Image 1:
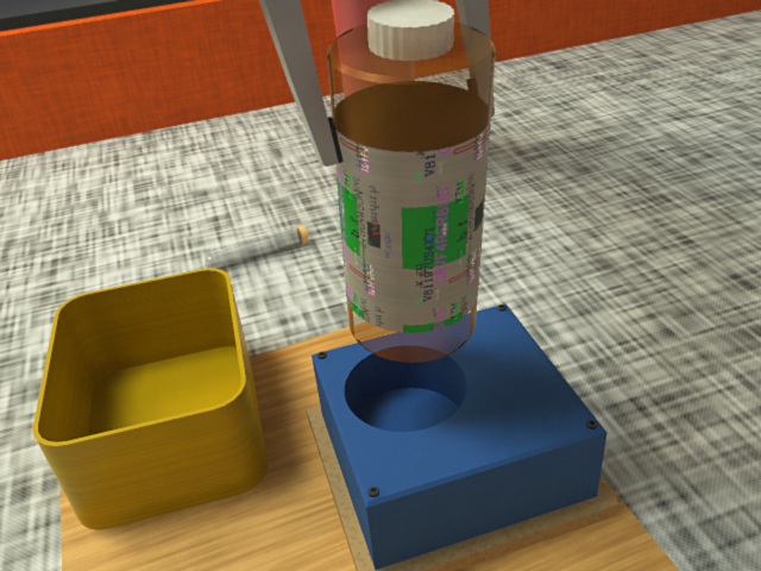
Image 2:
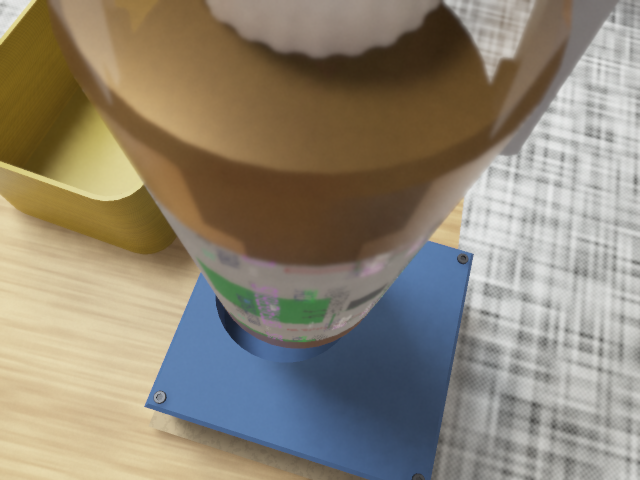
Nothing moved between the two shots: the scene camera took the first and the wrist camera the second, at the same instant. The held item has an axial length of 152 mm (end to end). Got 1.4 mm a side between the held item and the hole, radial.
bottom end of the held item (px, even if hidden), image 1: [411, 319]
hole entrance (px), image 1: [405, 385]
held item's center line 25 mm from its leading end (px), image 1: [411, 281]
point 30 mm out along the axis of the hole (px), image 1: [401, 343]
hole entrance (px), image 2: [287, 290]
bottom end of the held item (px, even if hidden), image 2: [298, 264]
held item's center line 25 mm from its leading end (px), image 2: [300, 244]
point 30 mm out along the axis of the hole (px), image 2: [286, 268]
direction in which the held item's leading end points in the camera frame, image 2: [-0.07, 0.31, 0.95]
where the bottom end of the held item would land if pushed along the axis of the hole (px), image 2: [297, 298]
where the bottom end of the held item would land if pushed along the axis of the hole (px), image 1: [416, 385]
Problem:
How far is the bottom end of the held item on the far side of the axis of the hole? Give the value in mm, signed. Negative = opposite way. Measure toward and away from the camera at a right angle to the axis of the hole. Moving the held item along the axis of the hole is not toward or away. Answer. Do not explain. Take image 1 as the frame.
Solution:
-0.5
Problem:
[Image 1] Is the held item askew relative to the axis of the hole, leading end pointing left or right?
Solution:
left
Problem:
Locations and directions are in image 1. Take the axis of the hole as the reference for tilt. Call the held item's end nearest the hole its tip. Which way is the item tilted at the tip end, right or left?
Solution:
Left
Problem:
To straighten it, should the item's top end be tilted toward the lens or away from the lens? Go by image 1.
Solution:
Away from the lens, 3.6 degrees.
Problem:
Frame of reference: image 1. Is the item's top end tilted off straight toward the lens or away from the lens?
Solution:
Toward the lens, 3.6 degrees.
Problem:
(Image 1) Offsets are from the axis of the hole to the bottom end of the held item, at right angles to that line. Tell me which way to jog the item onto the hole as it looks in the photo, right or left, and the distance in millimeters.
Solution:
Left, 6.0 millimeters
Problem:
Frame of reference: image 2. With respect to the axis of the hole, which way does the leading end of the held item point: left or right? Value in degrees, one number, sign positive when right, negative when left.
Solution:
-0.2
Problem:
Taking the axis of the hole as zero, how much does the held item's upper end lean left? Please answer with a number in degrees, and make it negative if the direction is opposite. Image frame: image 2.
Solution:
-0.2
